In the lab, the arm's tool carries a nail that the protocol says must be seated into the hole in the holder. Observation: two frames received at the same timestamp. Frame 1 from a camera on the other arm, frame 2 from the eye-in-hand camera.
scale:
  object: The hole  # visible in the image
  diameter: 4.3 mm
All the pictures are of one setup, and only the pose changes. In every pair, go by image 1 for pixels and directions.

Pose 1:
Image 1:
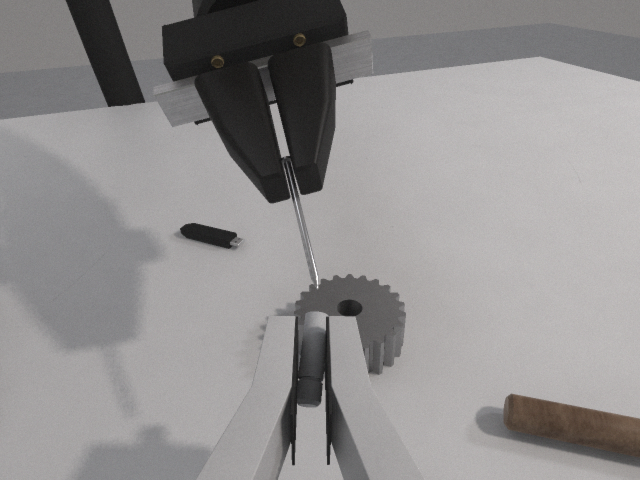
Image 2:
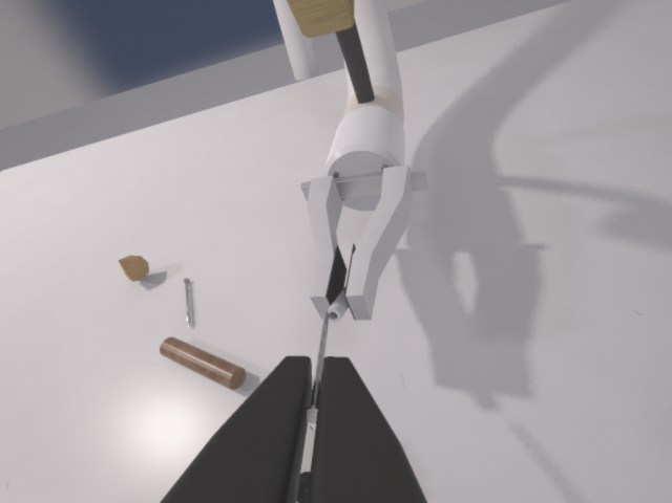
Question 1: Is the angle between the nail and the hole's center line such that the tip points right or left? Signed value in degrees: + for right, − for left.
18

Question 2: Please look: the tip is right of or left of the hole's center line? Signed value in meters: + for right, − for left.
-0.001
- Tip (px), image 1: [317, 289]
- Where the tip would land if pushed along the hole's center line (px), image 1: [315, 308]
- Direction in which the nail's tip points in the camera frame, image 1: [0.22, 0.82, -0.53]

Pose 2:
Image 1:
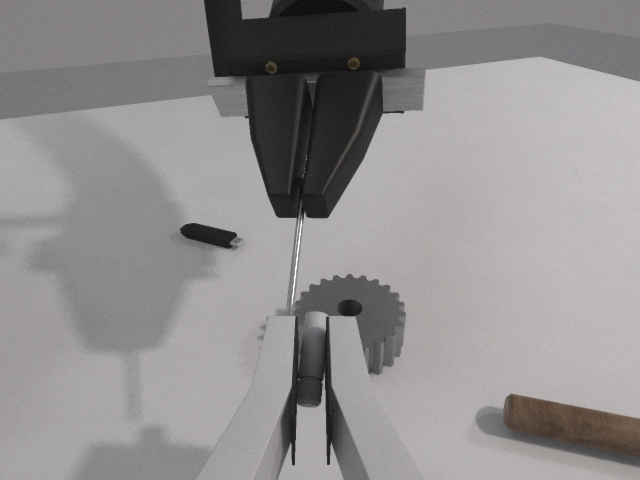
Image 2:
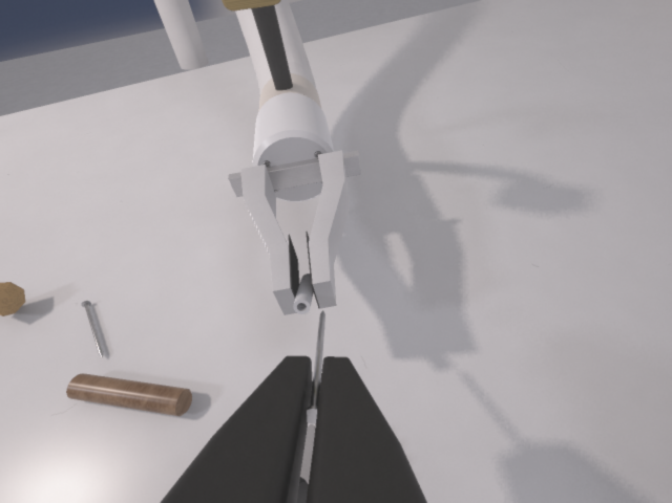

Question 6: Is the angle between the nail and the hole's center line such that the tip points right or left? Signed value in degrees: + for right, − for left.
1

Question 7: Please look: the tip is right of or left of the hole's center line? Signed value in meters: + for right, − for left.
-0.009
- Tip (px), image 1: [289, 316]
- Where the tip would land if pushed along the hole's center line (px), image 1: [289, 316]
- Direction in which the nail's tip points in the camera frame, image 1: [-0.06, 0.86, -0.51]

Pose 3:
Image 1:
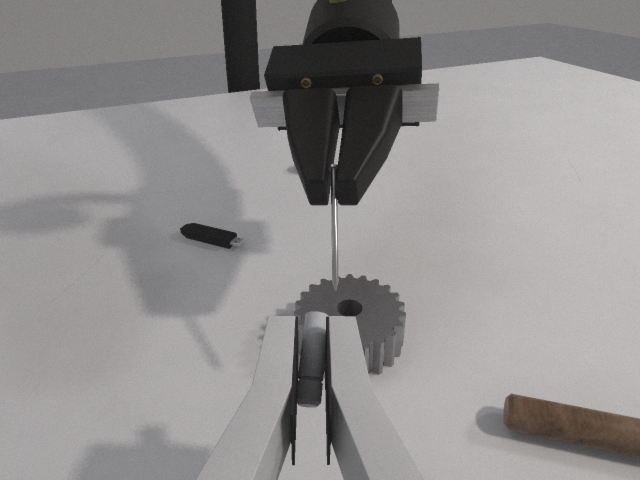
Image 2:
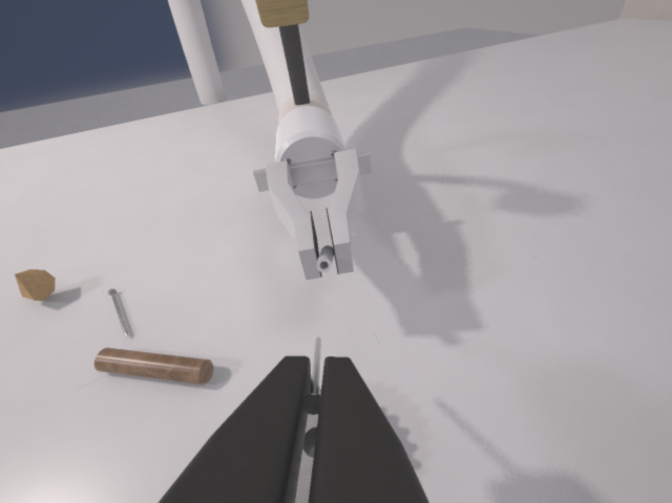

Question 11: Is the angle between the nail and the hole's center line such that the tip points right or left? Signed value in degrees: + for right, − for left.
6

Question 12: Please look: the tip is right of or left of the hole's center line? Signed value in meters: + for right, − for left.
0.006
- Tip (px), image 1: [335, 290]
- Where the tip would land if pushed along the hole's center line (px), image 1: [331, 342]
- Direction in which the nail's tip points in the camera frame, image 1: [0.01, 0.94, -0.35]

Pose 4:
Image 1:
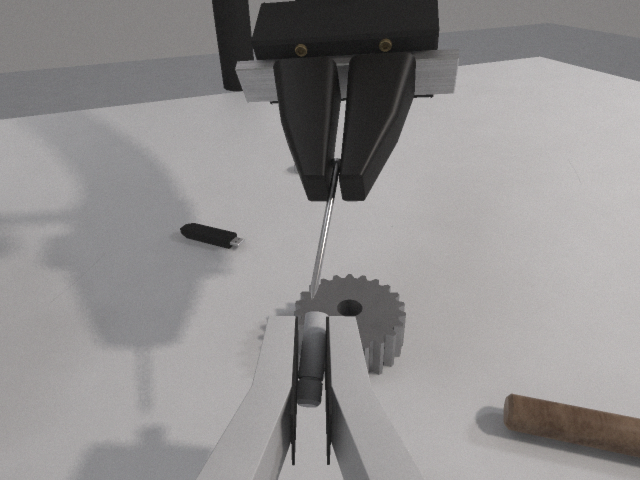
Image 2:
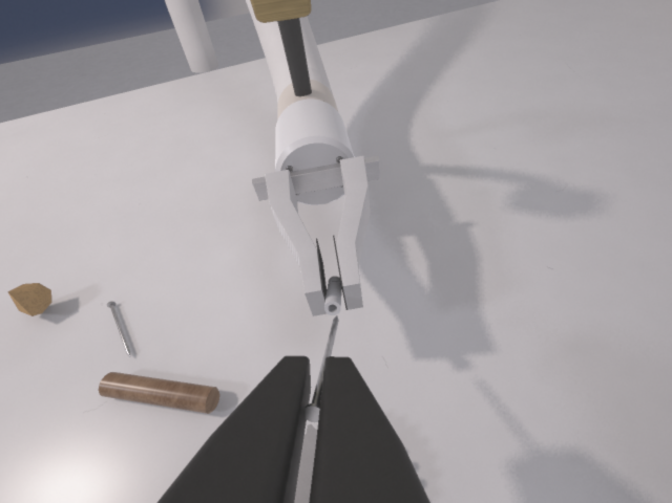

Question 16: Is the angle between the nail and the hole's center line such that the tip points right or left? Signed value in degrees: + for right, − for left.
-4

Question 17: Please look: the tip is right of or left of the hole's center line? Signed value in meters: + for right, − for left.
-0.002
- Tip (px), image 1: [312, 299]
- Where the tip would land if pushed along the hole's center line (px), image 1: [310, 315]
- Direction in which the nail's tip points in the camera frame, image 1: [-0.16, 0.89, -0.44]

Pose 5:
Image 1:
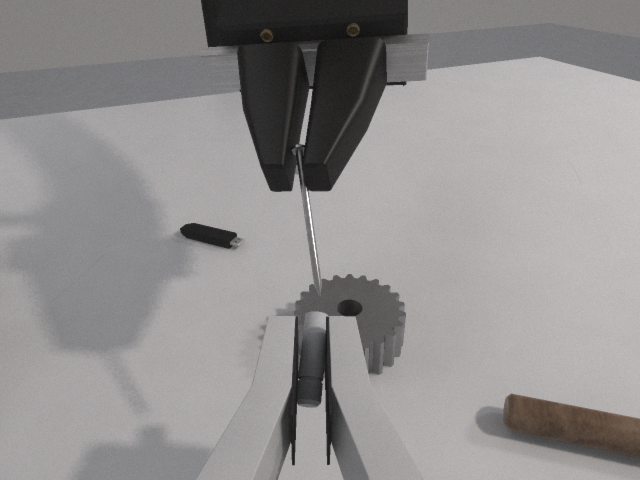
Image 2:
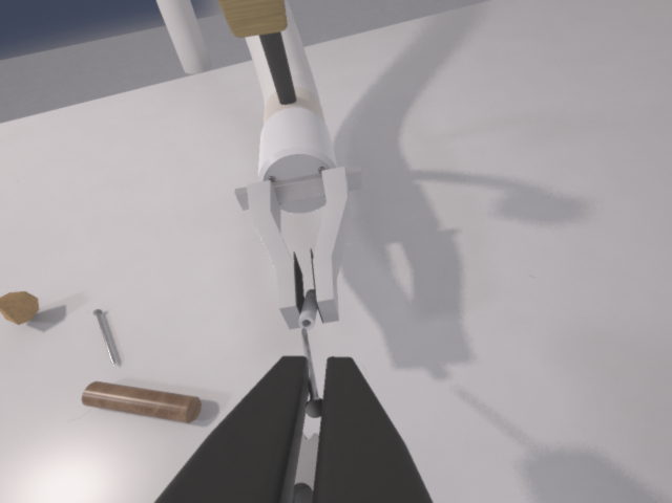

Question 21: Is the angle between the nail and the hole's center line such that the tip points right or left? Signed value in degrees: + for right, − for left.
14

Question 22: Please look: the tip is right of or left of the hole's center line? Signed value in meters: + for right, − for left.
0.000
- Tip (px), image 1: [319, 295]
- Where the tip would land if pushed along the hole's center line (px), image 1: [317, 313]
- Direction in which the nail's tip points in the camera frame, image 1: [0.14, 0.93, -0.34]

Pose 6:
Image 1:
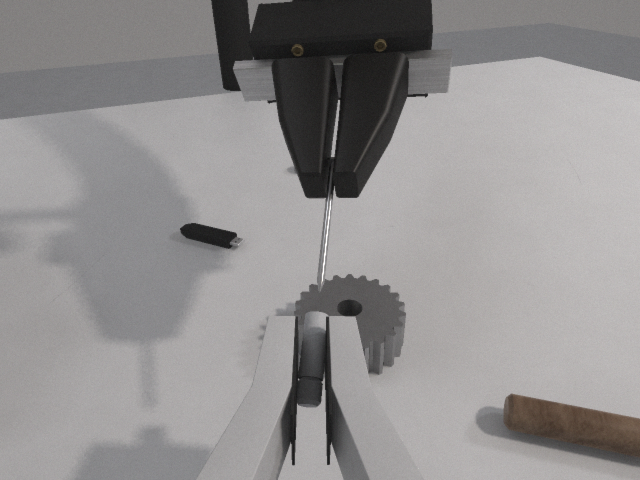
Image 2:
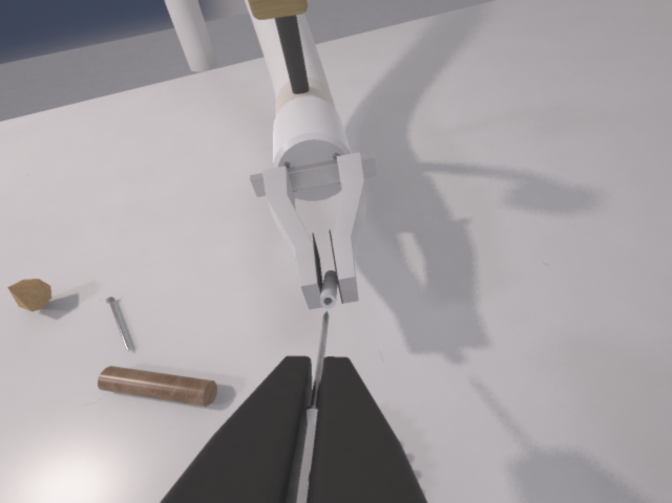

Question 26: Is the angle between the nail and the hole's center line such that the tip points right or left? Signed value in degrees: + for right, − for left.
0

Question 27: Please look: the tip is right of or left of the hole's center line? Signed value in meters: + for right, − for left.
0.000
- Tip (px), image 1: [319, 292]
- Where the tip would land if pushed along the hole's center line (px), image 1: [317, 315]
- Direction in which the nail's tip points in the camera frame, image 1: [-0.09, 0.86, -0.50]
